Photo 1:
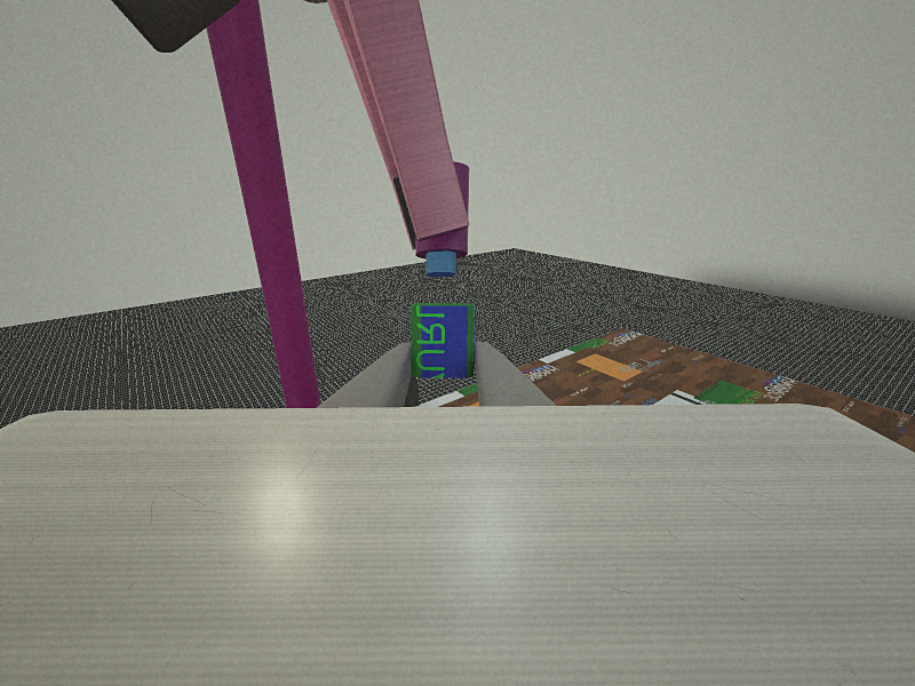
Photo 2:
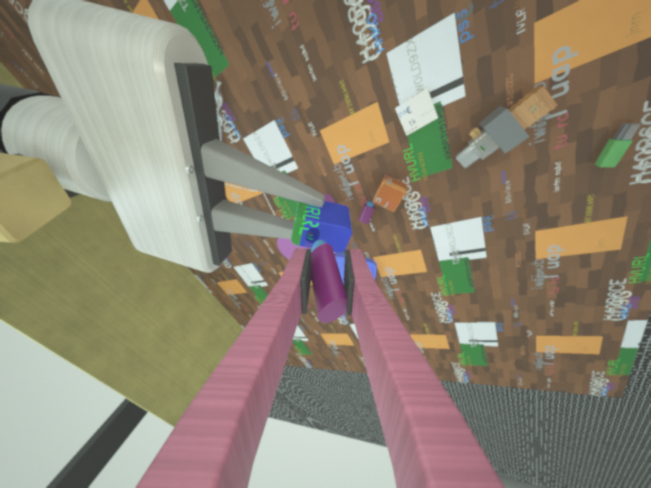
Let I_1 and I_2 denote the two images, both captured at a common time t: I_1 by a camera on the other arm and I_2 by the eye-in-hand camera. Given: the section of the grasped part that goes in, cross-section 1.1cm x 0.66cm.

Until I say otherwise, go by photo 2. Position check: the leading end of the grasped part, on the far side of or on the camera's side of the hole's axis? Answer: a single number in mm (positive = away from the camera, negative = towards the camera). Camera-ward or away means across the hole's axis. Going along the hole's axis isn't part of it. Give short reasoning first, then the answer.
Photo 2: tip at (318, 246), hole at (312, 235)
Photo 1: tip at (440, 274), hole at (443, 303)
Let g be the gap along the axis, d the offset away from photo 2's camera, and s the offset to the right in photo 2
s ≈ 3.5 mm
In photo 2 it looks 5.8 mm out along the axis: 0.63 g + 0.77 d - 0.02 s = 5.8
In photo 1 it looks 10.2 mm out along the axis: 1.0 g - 0.01 s = 10.2
Solving: g = 10.2 mm, d = -0.8 mm
So: -0.8
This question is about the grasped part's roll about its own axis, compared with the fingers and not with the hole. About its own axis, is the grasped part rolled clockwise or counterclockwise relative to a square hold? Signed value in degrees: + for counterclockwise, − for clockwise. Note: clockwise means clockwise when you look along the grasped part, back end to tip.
-23
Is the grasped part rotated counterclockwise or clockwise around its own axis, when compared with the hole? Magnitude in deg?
clockwise, 9 deg
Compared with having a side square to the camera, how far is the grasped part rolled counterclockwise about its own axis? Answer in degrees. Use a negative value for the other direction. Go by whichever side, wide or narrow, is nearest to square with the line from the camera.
-32
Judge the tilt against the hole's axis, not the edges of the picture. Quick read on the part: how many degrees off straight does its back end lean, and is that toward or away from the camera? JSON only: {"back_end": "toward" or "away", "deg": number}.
{"back_end": "away", "deg": 2}
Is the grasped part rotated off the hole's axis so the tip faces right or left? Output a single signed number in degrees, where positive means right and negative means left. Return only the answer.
-12
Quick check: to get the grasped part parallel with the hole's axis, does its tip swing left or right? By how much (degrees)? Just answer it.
right, 12 deg
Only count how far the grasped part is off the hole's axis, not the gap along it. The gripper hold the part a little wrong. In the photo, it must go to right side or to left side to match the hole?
Left side
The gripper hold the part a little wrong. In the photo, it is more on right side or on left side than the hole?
Right side
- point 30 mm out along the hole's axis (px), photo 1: (444, 215)
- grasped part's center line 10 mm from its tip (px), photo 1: (441, 247)
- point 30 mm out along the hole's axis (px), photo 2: (309, 275)
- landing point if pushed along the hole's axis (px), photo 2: (318, 234)
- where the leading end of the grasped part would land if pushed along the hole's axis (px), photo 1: (440, 303)
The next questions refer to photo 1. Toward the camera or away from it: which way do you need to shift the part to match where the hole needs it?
Toward
